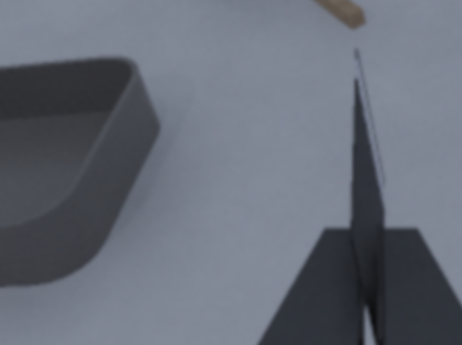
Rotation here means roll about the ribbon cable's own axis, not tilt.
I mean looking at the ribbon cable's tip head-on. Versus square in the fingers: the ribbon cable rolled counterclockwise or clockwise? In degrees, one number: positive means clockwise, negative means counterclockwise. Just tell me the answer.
10
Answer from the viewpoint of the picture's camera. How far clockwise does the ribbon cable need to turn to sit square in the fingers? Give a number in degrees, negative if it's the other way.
10
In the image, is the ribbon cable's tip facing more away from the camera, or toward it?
away
